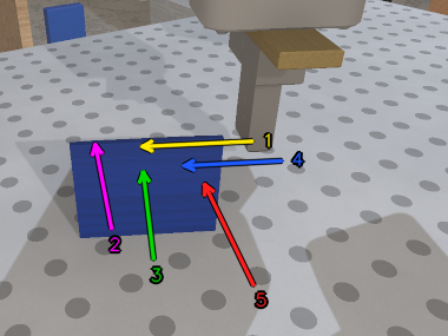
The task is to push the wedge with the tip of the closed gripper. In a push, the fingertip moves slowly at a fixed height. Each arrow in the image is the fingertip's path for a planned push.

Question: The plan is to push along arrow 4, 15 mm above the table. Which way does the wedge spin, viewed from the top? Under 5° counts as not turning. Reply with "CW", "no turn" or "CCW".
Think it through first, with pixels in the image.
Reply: The push goes from (281, 160) to (184, 165).
In the image, it goes mostly left.
The center of mass is at (143, 168).
The push's line passes through the center of mass.
Pushing left, through the center of mass, slides it with almost no turn.
Answer: no turn
